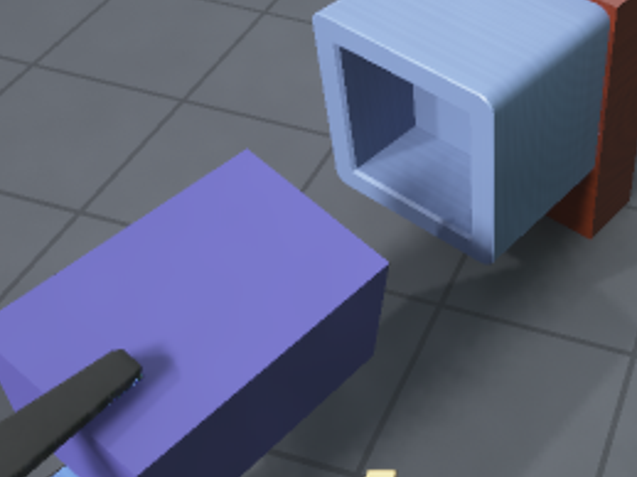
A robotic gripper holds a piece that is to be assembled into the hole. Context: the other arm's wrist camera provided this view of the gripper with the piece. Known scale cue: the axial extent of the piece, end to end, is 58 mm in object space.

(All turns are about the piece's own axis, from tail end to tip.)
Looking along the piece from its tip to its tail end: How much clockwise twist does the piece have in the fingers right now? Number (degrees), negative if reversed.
11
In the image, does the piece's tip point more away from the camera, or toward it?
away
